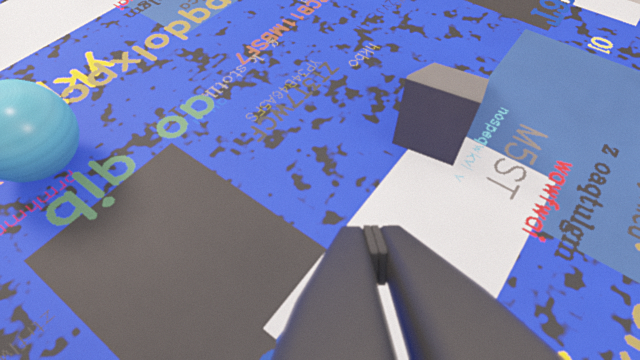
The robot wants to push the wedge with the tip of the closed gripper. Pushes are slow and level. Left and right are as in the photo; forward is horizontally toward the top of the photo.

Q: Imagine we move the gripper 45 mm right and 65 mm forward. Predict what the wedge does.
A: It slides, and turns counterclockwise by about 20° (seen from above).
